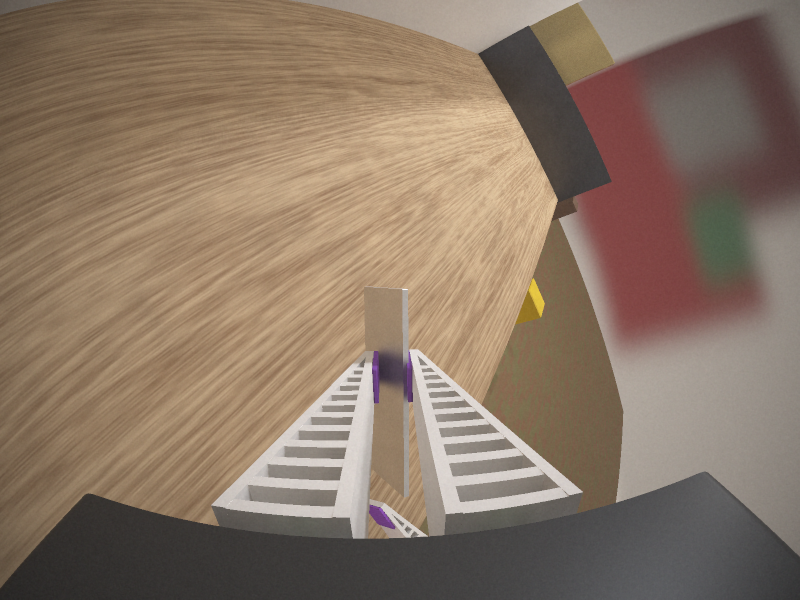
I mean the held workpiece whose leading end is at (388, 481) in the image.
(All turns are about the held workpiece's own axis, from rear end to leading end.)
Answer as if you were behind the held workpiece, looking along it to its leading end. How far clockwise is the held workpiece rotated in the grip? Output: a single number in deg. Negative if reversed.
-30
